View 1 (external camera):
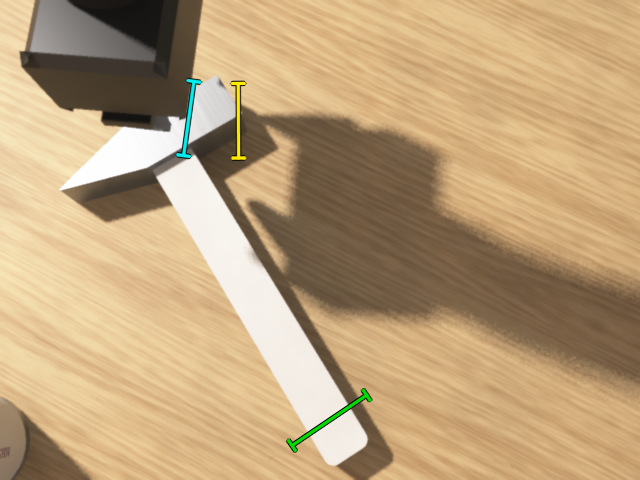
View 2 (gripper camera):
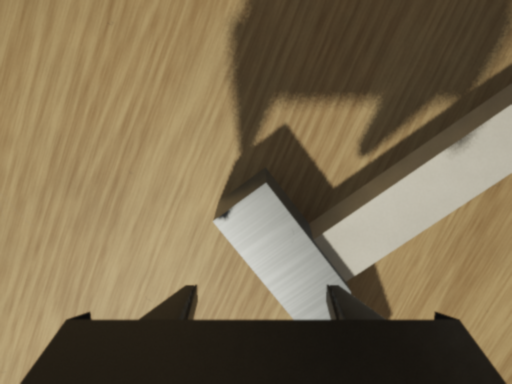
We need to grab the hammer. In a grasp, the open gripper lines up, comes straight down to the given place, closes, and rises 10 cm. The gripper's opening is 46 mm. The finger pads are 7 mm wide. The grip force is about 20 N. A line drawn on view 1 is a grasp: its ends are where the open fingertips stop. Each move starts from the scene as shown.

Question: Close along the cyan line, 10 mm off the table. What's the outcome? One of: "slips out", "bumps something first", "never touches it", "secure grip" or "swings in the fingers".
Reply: bumps something first

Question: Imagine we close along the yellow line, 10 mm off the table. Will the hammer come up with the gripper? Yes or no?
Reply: No
